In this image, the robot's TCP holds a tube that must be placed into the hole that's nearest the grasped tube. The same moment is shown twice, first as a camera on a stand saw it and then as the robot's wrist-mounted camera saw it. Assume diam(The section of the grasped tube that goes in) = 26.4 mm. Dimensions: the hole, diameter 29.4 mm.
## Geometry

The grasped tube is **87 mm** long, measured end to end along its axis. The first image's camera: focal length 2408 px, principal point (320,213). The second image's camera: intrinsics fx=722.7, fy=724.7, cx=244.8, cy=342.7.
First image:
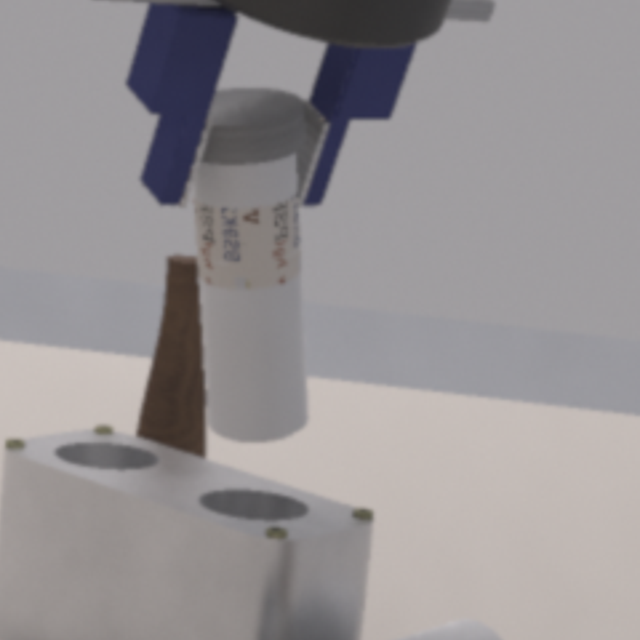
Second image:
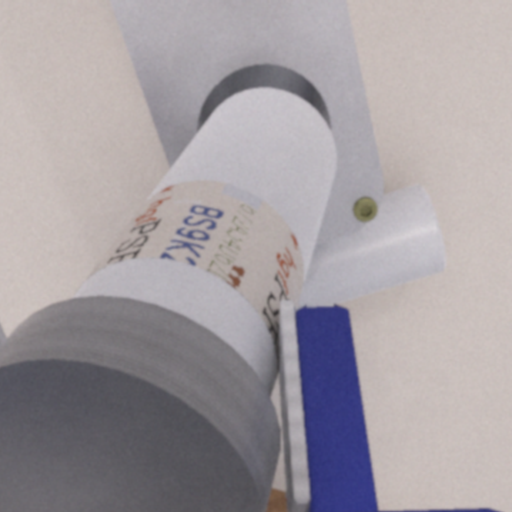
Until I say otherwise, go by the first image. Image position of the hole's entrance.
(253,504)

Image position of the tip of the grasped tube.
(258,423)

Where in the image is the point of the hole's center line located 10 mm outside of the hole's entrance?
(257,467)

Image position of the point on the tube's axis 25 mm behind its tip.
(253,335)

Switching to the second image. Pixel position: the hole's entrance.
(264,135)

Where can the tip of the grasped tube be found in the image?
(268,156)

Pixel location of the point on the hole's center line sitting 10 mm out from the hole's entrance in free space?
(265,147)

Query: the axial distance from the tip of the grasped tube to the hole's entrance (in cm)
2.2

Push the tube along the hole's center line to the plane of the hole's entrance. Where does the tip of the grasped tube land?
(264,128)

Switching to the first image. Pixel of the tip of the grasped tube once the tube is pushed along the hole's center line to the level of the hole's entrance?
(251,503)

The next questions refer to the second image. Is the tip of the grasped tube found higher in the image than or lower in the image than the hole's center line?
Higher

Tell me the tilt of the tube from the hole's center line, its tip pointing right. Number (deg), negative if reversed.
13

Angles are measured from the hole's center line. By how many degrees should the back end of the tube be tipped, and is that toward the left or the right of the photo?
13°, toward the right.

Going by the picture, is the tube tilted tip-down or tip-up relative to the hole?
tip-up

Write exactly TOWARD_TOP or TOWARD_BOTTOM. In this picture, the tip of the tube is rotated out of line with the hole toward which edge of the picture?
TOWARD_TOP

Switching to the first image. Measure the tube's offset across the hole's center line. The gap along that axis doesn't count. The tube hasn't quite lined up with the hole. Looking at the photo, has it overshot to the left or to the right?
It has overshot to the left.
